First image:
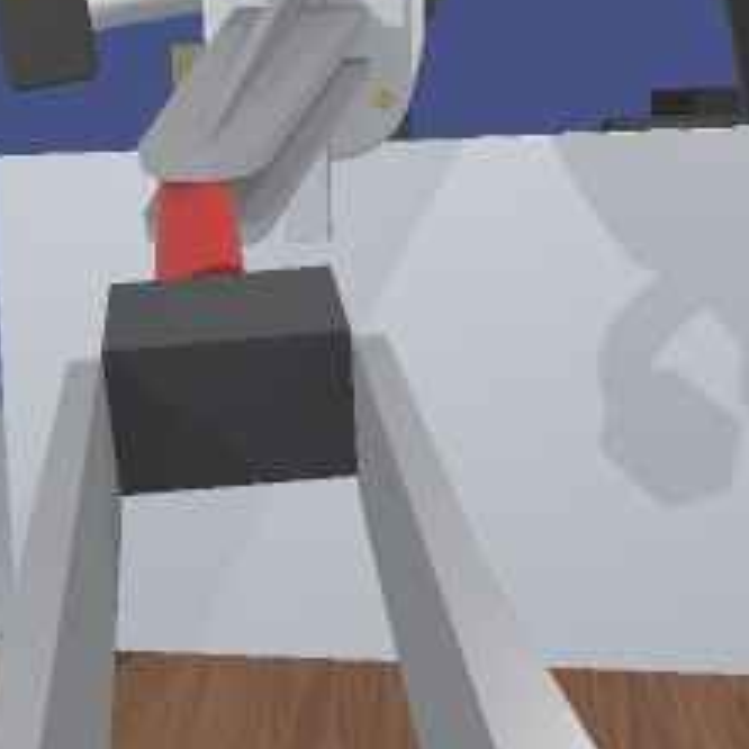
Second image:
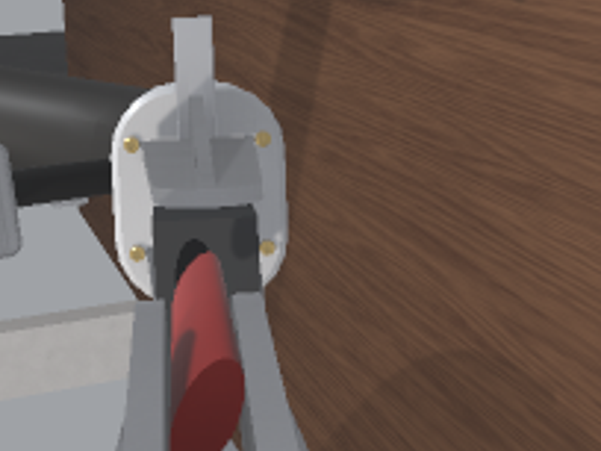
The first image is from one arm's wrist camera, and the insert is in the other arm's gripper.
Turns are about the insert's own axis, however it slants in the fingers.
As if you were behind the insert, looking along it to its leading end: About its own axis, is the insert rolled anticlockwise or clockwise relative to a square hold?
Clockwise

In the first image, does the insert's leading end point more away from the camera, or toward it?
Toward
